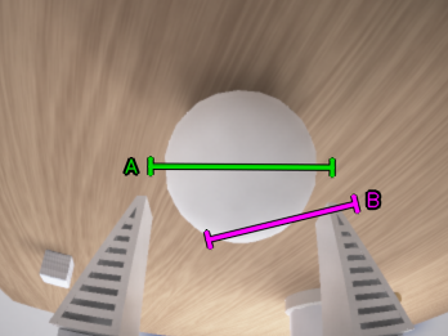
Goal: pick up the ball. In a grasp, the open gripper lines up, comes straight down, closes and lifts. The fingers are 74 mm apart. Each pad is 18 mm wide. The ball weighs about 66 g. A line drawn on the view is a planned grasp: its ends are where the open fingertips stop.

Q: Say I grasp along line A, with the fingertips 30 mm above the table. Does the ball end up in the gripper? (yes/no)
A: yes
